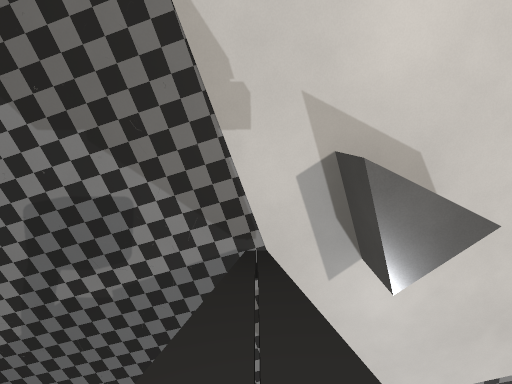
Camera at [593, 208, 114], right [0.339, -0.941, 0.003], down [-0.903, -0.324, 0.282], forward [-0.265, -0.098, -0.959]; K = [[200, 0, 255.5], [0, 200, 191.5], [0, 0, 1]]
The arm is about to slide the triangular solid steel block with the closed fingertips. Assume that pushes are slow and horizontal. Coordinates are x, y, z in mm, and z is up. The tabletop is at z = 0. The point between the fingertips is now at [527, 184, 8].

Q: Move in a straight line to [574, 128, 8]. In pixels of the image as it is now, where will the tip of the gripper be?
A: [376, 216]

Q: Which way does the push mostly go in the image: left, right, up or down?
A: right

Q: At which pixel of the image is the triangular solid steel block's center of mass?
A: [397, 217]

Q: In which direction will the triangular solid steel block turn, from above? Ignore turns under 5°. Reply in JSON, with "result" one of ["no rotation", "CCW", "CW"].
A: {"result": "no rotation"}
